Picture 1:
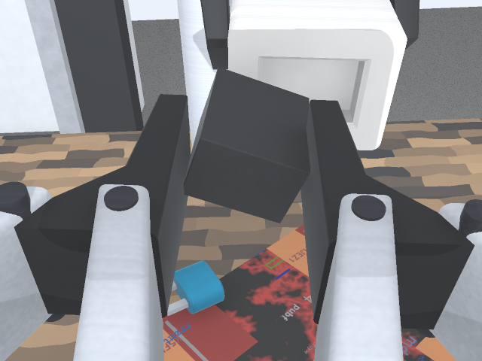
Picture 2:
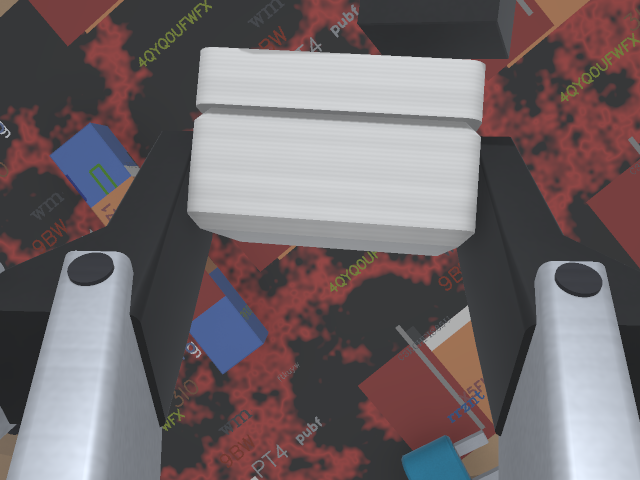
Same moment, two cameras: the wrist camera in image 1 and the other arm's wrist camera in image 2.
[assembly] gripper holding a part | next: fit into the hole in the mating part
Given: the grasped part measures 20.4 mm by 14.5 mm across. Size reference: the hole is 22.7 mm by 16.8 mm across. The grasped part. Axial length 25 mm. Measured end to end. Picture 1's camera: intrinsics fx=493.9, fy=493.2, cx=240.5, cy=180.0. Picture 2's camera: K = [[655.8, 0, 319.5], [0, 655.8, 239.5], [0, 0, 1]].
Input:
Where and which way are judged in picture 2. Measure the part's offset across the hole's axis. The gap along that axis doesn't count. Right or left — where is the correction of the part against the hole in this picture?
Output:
Left
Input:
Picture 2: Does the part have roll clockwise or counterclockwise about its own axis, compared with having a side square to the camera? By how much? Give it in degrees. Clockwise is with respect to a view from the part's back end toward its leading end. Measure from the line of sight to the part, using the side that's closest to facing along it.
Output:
clockwise, 15 degrees
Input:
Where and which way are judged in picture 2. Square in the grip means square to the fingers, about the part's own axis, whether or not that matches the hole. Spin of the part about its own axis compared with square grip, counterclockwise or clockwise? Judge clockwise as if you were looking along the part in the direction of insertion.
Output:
clockwise
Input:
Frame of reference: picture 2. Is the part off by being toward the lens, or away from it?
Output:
Toward the lens, 0.8 mm.
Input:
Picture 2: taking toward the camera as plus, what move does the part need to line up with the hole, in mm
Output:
-0.8 mm
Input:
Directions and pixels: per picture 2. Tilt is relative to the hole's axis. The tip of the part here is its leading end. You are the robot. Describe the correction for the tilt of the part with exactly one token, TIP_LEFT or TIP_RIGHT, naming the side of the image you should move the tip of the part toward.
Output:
TIP_RIGHT
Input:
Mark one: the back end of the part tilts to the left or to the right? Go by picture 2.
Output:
right
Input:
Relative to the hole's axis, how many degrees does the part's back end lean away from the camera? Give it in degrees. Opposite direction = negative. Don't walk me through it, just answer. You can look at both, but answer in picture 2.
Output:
0
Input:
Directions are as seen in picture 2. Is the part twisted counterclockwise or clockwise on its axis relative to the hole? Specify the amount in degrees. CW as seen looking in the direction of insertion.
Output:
clockwise, 18 degrees
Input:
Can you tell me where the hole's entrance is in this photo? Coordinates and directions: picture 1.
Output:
(310, 94)
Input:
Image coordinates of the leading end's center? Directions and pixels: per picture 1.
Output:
(253, 108)
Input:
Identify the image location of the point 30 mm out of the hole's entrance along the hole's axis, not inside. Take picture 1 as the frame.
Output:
(321, 181)
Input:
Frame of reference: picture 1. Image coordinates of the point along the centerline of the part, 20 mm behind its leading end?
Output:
(245, 167)
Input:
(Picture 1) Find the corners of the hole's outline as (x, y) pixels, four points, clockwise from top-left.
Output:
(263, 60), (365, 63), (353, 125), (260, 122)
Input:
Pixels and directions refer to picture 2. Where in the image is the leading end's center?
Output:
(434, 42)
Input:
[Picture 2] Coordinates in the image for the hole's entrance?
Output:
(344, 89)
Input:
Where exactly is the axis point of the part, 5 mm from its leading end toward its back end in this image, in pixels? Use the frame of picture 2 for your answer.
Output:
(439, 10)
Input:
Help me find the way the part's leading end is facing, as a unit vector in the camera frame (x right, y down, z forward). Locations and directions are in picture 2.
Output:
[-0.14, 0.99, -0.05]
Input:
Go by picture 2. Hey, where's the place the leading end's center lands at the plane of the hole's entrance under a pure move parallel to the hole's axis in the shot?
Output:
(431, 92)
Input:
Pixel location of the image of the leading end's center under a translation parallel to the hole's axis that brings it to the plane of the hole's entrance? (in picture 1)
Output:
(253, 89)
